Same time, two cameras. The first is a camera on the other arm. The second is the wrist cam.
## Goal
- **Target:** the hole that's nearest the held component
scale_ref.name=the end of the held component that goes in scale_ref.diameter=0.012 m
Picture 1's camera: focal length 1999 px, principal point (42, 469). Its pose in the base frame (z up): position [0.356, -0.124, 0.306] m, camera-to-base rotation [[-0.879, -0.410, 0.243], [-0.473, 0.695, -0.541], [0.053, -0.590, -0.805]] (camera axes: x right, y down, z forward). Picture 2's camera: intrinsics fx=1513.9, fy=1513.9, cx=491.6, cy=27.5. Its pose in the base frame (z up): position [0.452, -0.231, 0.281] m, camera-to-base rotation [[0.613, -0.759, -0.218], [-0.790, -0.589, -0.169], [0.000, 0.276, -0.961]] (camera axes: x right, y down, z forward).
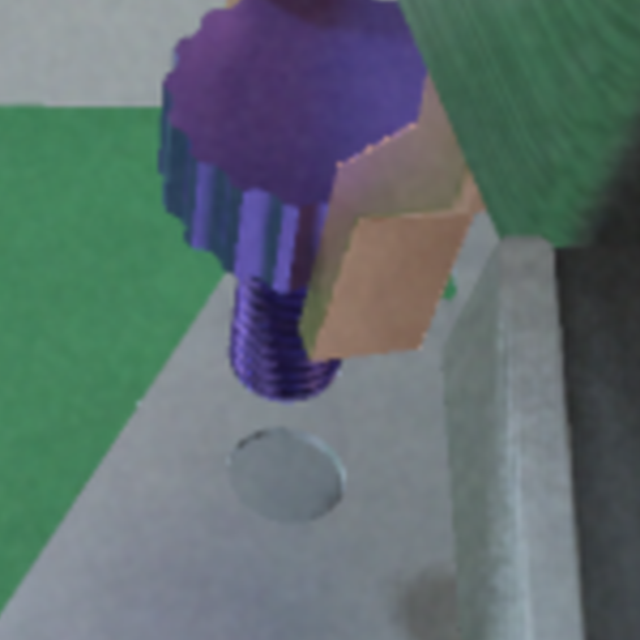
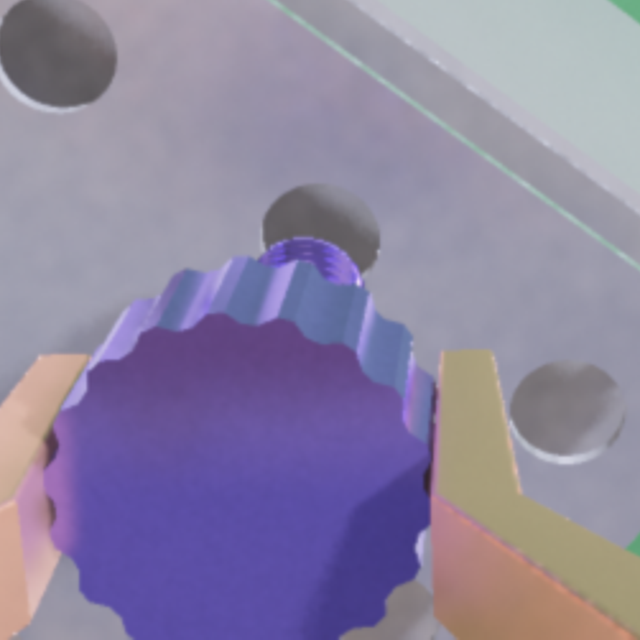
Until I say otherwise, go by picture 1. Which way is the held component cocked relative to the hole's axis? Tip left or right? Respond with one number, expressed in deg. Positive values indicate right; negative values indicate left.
+3.0
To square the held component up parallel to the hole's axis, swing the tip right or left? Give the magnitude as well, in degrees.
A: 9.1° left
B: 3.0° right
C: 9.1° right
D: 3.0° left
D
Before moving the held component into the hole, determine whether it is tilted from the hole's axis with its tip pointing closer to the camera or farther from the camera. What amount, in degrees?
farther, 1.8°
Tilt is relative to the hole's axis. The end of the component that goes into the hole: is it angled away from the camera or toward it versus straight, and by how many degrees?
Away from the camera, 1.8°
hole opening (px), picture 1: (286, 474)
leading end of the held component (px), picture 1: (284, 360)
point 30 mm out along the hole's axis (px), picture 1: (332, 299)
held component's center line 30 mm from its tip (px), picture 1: (314, 158)
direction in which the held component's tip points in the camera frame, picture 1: [0.01, 0.58, 0.82]
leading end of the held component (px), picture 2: (305, 292)
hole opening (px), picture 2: (320, 239)
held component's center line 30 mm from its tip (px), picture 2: (257, 440)
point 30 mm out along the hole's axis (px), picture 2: (284, 373)
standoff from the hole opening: 19.7 mm
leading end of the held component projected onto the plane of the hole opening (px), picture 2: (326, 213)
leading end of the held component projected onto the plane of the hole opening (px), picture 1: (258, 471)
